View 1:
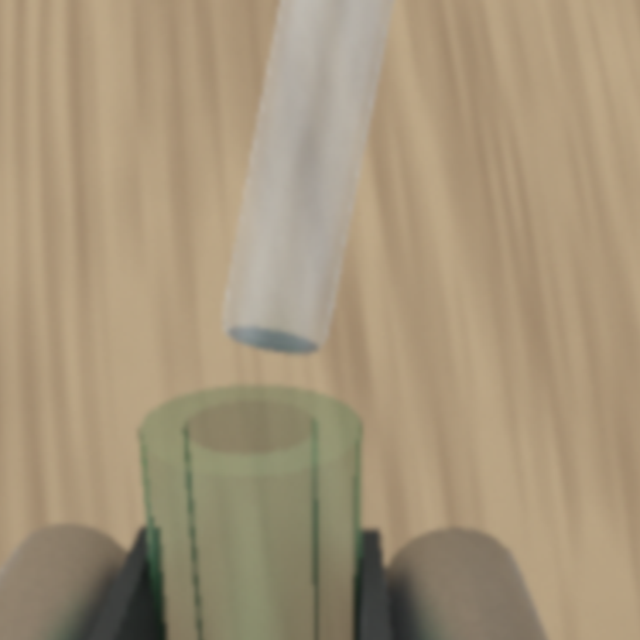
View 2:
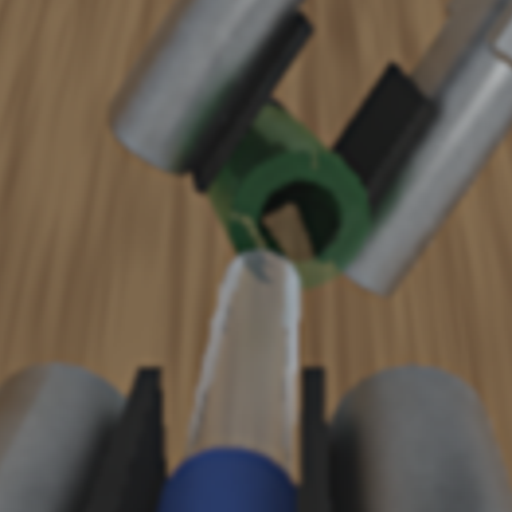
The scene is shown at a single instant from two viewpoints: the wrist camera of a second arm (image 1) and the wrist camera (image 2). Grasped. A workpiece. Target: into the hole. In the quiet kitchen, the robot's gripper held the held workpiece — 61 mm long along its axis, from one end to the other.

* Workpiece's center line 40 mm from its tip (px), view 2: (239, 450)
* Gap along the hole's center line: 0.0039 m
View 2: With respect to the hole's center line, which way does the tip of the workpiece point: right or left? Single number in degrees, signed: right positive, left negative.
13
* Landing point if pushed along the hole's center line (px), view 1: (273, 386)
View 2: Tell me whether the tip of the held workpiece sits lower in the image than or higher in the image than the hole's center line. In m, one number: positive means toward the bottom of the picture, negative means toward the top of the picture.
0.0056
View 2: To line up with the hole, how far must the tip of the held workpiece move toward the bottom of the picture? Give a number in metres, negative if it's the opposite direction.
-0.0056
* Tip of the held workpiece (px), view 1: (272, 339)
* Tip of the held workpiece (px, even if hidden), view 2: (261, 284)
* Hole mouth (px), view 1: (250, 425)
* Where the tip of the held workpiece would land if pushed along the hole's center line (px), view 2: (255, 272)
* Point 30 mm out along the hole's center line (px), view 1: (241, 1)
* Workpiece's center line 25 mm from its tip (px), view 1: (333, 21)
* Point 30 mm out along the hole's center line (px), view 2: (371, 315)
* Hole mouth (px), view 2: (300, 221)
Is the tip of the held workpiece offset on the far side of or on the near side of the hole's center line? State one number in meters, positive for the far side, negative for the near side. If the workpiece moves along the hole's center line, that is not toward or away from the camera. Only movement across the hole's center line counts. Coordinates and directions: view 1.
0.0075
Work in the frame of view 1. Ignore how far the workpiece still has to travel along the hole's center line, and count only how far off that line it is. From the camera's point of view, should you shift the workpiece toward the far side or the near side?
The near side
